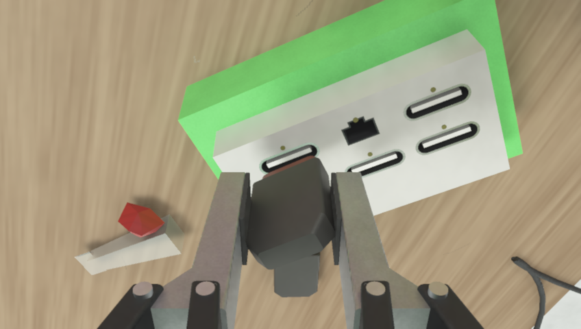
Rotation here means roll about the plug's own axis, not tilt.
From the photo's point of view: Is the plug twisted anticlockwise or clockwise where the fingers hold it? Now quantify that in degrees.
26 degrees anticlockwise
